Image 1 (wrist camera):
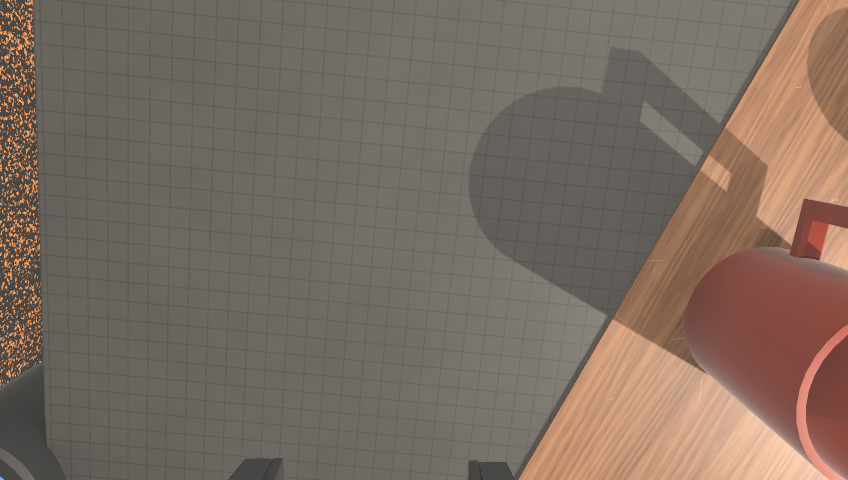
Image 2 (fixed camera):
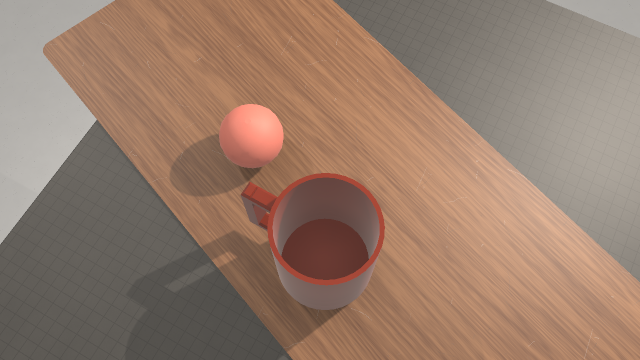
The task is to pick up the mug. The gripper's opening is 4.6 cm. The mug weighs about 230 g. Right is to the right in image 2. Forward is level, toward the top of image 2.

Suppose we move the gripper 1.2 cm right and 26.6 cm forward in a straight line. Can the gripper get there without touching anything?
Yes
